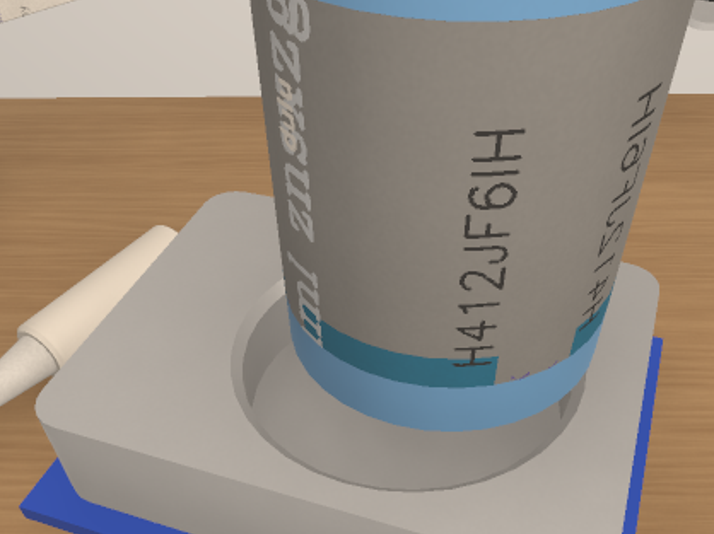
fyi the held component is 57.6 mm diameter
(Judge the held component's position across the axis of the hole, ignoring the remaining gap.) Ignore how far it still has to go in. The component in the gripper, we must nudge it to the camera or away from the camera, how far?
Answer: To the camera, 5.4 mm.
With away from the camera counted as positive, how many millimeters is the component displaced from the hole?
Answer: 5.4 mm
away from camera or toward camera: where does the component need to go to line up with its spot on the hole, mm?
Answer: toward camera, 5.4 mm
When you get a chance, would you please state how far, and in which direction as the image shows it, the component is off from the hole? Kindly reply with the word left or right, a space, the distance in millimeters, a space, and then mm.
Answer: right 6.3 mm
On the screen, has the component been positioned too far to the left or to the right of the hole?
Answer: It has been positioned too far to the right.
